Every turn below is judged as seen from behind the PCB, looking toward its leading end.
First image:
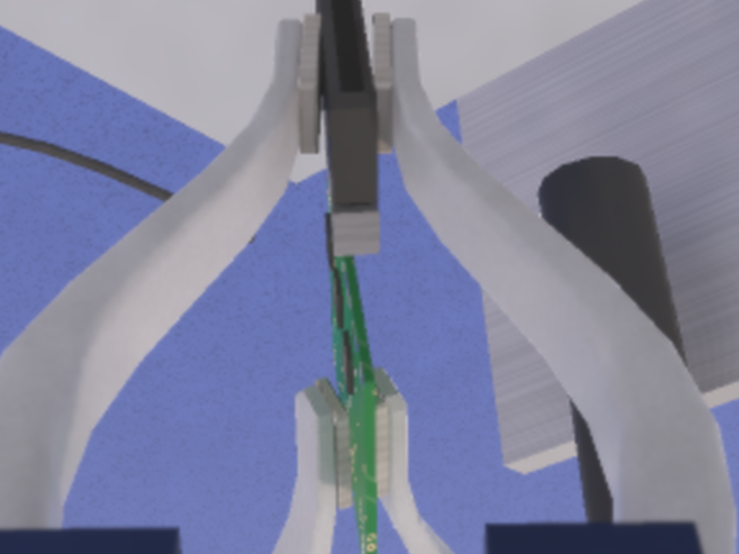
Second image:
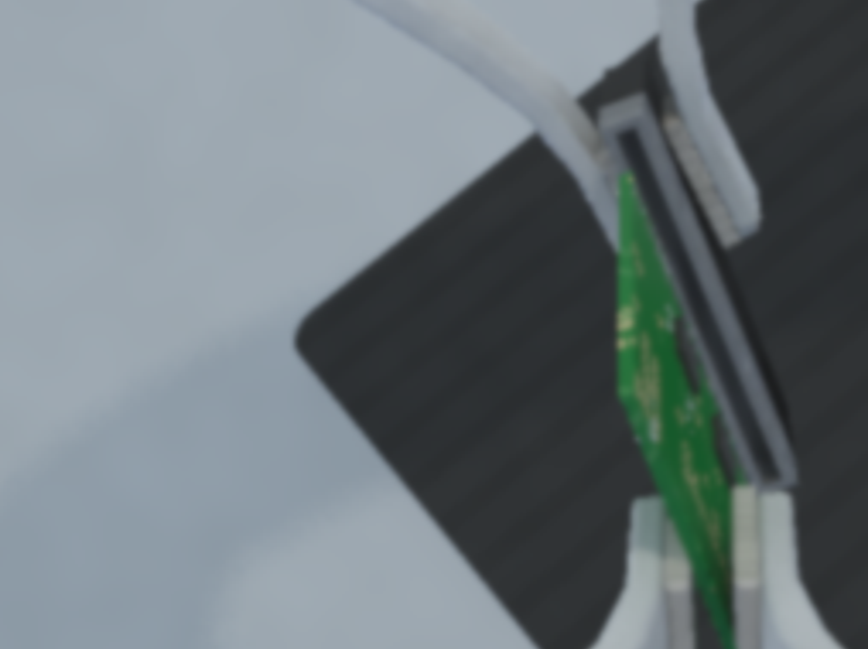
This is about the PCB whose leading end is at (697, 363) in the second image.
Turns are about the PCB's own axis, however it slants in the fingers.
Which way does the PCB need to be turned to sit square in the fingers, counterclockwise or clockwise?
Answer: clockwise
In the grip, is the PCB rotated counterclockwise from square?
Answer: yes
